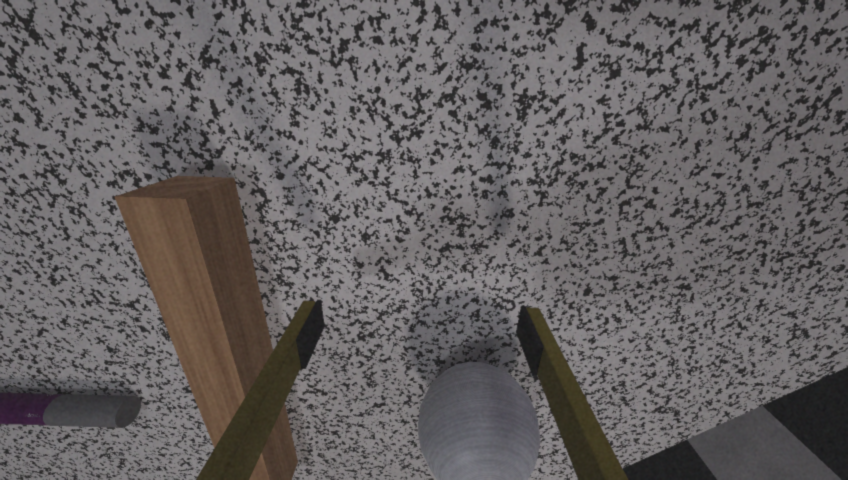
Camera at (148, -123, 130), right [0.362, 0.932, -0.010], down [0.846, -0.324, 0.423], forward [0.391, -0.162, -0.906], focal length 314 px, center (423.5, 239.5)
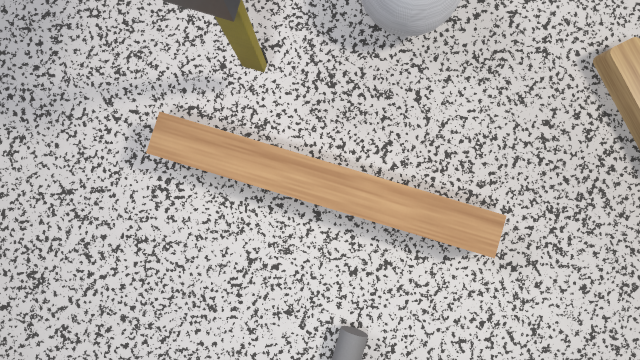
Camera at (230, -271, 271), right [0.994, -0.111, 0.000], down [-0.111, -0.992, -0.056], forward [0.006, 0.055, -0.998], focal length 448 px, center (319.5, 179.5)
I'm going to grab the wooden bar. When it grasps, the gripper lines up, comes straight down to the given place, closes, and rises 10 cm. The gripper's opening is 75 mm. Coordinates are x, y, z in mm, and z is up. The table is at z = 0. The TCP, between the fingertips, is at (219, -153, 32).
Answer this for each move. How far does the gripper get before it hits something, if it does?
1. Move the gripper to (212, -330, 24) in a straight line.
About 63 mm
